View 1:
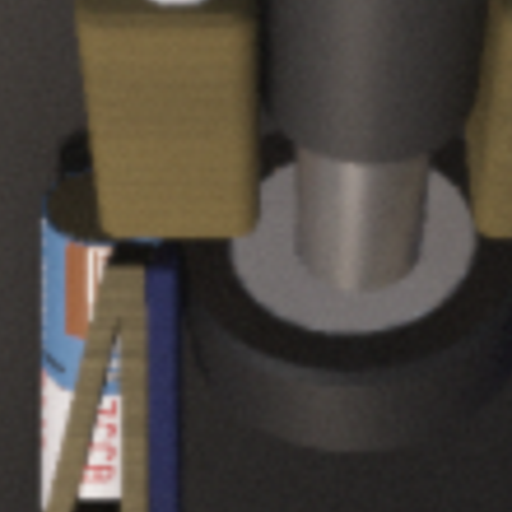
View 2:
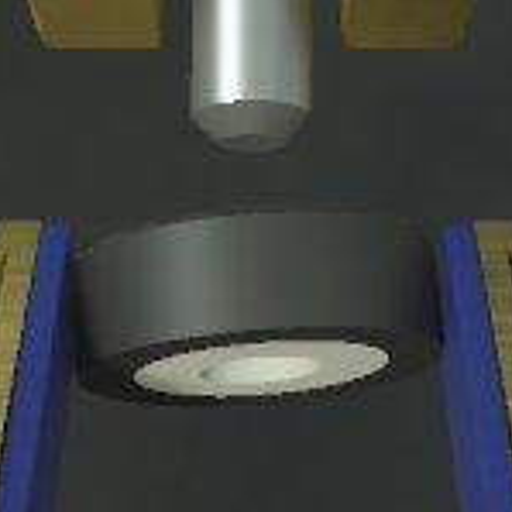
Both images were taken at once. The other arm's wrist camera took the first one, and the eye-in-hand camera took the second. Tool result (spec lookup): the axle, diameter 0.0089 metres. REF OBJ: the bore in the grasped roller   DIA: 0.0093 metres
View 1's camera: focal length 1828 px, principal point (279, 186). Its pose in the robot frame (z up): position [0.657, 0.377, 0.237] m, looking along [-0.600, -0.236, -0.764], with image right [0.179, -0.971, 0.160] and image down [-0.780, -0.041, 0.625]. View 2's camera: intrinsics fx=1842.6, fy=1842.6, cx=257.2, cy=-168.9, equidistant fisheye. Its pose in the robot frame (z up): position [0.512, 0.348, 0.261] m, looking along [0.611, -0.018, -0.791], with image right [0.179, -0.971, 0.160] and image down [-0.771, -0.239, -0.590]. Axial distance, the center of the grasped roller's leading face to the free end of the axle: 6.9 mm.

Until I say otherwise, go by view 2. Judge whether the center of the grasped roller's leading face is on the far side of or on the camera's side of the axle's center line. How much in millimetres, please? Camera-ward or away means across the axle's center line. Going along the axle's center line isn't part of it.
Far side, 7 mm
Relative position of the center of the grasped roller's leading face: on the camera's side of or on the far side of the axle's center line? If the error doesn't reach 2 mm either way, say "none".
Far side
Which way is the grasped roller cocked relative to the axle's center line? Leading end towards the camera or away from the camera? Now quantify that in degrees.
Away, 4°
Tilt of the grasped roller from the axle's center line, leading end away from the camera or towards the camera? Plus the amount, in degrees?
Away, 4°
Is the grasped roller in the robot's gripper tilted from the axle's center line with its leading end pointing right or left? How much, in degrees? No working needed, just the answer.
Left, 4°
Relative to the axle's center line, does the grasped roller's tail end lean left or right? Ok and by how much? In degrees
Right, 4°
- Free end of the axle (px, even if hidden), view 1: (358, 257)
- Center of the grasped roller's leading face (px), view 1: (352, 235)
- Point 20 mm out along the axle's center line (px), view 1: (349, 407)
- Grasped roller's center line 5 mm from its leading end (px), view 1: (355, 277)
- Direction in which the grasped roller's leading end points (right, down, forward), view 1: [-0.08, -0.67, -0.73]
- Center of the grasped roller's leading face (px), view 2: (252, 255)
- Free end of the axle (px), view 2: (251, 143)
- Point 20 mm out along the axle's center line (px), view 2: (251, 414)
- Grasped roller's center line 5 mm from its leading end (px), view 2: (257, 318)
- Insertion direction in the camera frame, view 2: [0.00, -0.91, 0.42]
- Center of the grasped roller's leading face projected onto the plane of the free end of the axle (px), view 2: (252, 167)
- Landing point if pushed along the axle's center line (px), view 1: (355, 178)
